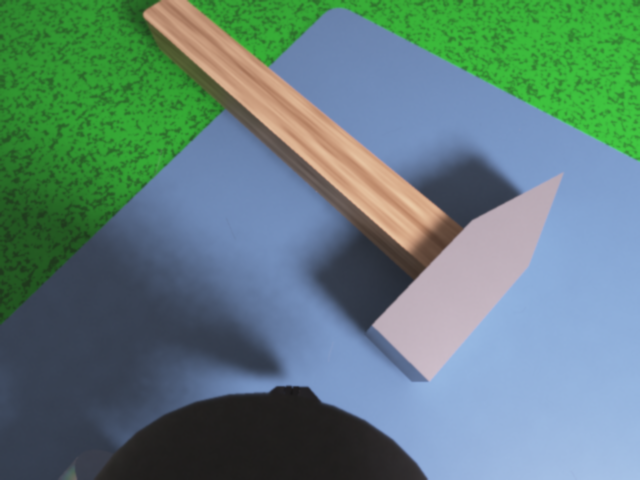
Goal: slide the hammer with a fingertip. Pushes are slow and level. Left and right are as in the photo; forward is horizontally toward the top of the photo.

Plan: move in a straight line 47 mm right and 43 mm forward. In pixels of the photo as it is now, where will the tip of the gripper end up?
(414, 273)

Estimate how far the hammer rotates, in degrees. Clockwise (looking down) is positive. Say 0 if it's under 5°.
0
